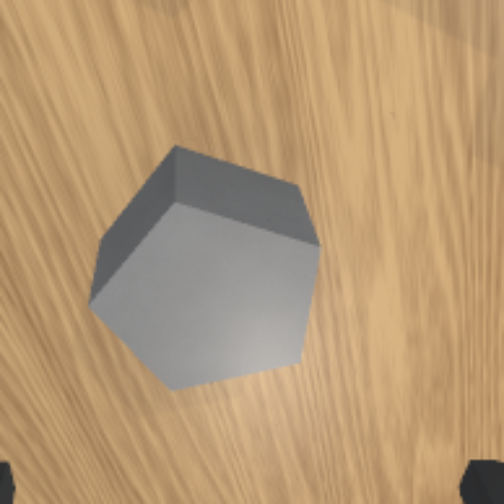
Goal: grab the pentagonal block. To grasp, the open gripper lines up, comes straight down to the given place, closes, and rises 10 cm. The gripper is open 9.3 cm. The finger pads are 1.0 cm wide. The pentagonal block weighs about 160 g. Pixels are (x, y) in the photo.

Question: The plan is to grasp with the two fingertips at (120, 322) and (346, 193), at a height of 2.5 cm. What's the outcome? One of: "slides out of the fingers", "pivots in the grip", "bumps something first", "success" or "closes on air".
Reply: success
